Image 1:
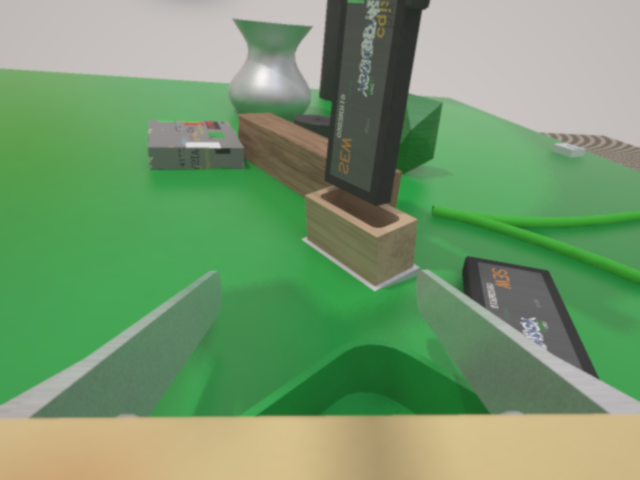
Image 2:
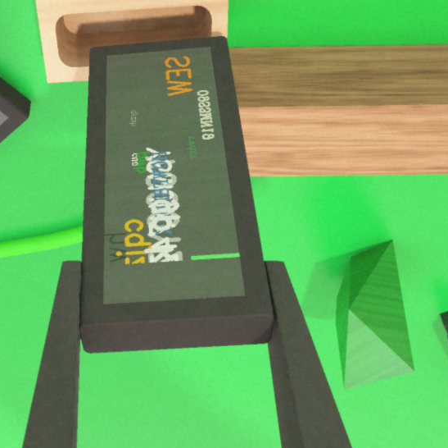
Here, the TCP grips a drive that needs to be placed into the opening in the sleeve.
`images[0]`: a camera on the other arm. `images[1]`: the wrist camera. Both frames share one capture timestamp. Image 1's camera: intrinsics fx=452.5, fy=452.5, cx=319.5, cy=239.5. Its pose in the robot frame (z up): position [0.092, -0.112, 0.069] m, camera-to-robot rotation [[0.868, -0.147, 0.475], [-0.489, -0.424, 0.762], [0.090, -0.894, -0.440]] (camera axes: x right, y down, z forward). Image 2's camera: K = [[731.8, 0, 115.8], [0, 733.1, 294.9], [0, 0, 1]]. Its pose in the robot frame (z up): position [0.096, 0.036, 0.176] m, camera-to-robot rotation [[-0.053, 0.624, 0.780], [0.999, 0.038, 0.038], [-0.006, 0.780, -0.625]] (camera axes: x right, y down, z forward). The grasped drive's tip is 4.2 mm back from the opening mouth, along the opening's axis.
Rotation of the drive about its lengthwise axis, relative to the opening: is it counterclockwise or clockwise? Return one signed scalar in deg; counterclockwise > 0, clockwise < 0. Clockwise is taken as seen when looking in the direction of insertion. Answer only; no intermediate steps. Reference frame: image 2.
1

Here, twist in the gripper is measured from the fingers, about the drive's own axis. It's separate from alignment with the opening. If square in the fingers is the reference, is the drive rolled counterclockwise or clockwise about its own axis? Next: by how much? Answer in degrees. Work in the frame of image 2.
Counterclockwise, 6°

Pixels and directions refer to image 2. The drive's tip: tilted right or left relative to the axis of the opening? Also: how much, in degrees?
0°

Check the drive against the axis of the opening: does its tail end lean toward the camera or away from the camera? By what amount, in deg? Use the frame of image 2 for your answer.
Away, 9°

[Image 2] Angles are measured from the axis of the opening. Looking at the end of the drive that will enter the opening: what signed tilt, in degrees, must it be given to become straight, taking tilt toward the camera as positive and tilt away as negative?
-9°

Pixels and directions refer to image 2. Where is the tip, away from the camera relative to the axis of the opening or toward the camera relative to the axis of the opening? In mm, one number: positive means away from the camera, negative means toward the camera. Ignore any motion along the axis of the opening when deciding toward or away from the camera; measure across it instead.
4.1

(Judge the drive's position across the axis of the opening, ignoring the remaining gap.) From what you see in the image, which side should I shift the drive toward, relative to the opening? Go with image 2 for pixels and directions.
The left

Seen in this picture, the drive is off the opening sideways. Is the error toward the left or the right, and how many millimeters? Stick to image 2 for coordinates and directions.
Toward the right, 6.7 mm
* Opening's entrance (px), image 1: x=358, y=206
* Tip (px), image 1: x=355, y=191
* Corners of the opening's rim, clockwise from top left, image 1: x=317, y=195, x=341, y=187, x=403, y=218, x=377, y=230
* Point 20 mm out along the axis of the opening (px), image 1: x=358, y=166
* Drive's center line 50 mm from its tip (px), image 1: x=370, y=80
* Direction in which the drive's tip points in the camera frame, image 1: [-0.09, 0.90, 0.43]
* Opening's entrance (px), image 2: x=133, y=37
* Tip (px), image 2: x=158, y=56
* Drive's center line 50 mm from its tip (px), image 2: x=166, y=179
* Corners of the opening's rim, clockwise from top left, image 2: x=53, y=14, x=212, y=4, x=211, y=59, x=60, y=68
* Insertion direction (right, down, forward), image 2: [0.02, -0.68, 0.73]
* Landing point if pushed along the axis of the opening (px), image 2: x=158, y=50
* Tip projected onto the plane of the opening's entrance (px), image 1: x=355, y=199
